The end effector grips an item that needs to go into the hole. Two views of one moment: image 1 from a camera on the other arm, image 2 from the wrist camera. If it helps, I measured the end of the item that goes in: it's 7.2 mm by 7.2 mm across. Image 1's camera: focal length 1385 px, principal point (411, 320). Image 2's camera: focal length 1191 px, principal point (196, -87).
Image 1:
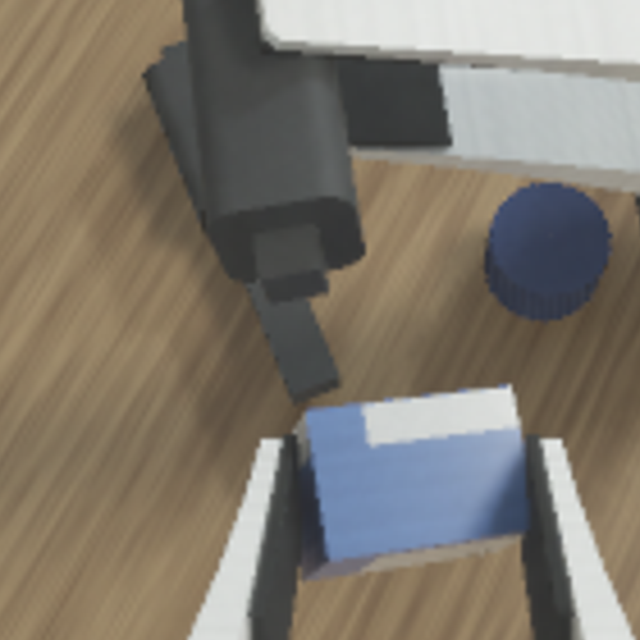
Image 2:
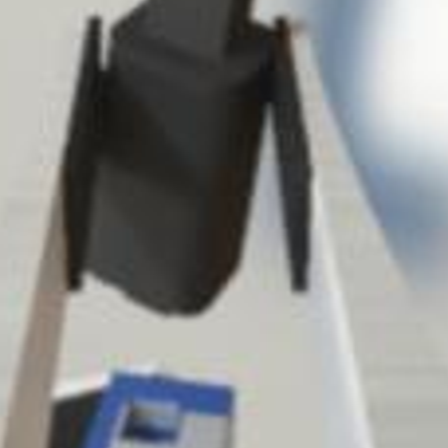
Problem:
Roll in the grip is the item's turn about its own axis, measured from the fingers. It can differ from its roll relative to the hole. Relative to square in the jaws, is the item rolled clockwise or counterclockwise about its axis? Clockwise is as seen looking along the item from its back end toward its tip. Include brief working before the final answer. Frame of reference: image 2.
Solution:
Across its tip, its midline runs from (135, 283) to (181, 304)
Square in the fingers, that would run from (131, 291) to (184, 296)
So it's rolled about 27° clockwise
So: Clockwise
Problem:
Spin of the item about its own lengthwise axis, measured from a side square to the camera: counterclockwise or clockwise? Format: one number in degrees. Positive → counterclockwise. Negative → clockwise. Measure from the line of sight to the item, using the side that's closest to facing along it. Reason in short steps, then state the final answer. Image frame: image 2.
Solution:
Across its tip, its midline runs from (135, 283) to (181, 304)
Square to the camera, that would run from (132, 289) to (184, 297)
So it's rolled about 23° clockwise
So: -23
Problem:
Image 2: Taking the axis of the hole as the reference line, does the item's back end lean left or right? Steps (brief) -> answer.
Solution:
Tip at (158, 293)
30 mm back along its center line: (185, 110)
If it were straight, that would be at (157, 100)
The difference has a component of 27.6 px right
At about 7.82 px/mm, that's 27.6 / 7.82 = 3.5 mm
Its back end leans asin(3.5 / 30) = 7° that way, so its tip points left
So: Right
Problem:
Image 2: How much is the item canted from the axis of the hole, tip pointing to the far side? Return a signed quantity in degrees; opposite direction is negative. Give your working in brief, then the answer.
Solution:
Tip at (158, 293)
30 mm back along its center line: (185, 110)
If it were straight, that would be at (157, 100)
The difference has a component of 8.4 px to the near side
At about 3.85 px/mm, that's 8.4 / 3.85 = 2.2 mm
Its back end leans asin(2.2 / 30) = 4° that way, so its tip points to the far side
So: +4
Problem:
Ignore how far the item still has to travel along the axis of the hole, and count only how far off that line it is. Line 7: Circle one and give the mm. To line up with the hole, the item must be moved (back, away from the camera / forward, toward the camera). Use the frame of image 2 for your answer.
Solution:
Forward, toward the camera, 6.6 mm
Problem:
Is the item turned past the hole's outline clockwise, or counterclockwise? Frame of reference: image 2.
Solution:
clockwise
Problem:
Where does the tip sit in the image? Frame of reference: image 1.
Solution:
(294, 287)
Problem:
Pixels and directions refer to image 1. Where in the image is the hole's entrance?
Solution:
(373, 417)
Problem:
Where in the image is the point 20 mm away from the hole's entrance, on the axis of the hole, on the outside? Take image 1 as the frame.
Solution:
(345, 251)
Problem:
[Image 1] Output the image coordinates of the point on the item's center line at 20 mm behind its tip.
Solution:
(274, 137)
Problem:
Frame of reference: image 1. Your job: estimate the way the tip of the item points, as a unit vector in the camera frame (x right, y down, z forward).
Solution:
[0.15, 0.91, -0.39]
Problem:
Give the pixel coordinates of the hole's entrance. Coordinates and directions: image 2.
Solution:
(152, 422)
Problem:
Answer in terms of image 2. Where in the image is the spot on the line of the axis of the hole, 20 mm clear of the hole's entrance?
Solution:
(151, 301)
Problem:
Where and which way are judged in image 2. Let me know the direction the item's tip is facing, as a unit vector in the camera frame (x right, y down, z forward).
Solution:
[-0.13, 0.91, 0.40]
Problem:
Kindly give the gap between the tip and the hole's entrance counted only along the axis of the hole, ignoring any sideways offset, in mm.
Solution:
16.0
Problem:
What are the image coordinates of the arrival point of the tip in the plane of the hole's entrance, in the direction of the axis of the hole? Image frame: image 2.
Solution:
(158, 387)
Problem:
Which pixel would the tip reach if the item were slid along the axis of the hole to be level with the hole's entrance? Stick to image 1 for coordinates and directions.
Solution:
(316, 423)
